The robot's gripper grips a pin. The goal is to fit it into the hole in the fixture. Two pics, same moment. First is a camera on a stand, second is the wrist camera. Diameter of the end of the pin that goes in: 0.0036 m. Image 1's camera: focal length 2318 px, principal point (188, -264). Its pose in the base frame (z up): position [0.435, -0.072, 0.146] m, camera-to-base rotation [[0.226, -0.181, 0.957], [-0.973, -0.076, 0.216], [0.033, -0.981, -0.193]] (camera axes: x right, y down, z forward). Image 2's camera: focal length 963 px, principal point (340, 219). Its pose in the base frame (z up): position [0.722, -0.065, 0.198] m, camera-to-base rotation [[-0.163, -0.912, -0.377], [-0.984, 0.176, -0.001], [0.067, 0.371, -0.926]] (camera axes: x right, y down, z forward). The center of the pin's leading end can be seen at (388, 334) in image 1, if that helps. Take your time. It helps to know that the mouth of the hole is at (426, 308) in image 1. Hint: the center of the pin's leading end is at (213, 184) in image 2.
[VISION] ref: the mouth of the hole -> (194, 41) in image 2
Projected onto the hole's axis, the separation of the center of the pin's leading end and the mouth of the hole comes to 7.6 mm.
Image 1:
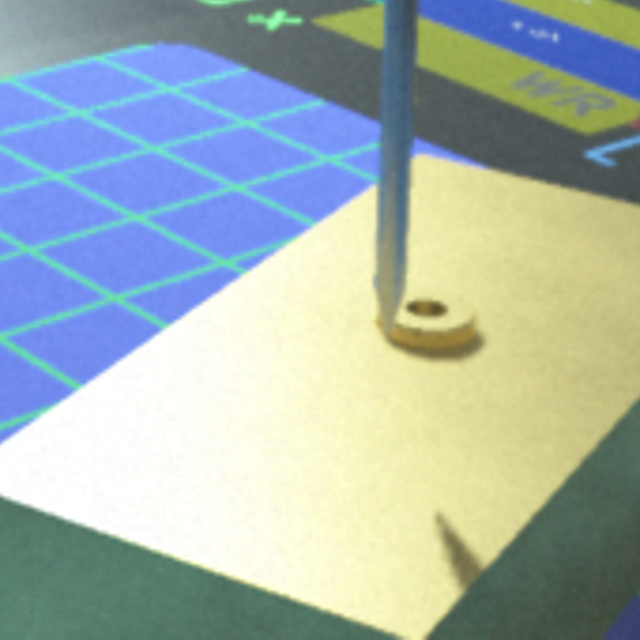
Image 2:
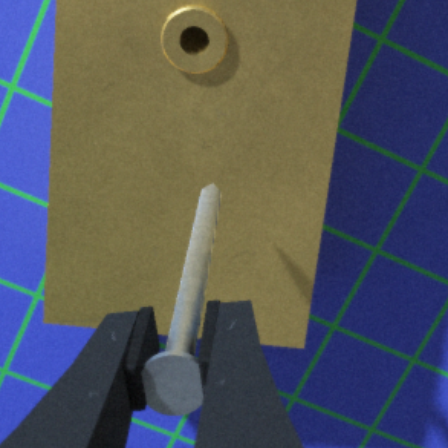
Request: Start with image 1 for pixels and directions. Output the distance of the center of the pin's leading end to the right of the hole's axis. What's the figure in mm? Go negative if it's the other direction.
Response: -4

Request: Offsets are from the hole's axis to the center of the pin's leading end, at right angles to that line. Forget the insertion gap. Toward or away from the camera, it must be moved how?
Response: Away from the camera

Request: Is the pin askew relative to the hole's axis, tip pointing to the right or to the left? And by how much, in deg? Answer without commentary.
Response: 1° right

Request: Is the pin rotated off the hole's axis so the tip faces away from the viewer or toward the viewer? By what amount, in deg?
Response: 0°

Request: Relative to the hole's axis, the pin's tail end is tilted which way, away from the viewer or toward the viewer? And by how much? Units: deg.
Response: 0°
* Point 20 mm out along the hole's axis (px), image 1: (435, 147)
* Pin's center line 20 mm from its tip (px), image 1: (395, 157)
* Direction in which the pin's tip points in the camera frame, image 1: [-0.02, 0.98, 0.19]
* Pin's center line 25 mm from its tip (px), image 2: (202, 240)
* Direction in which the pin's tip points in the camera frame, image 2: [-0.06, -0.37, 0.93]
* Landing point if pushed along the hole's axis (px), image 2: (215, 170)
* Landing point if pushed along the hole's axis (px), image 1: (384, 399)
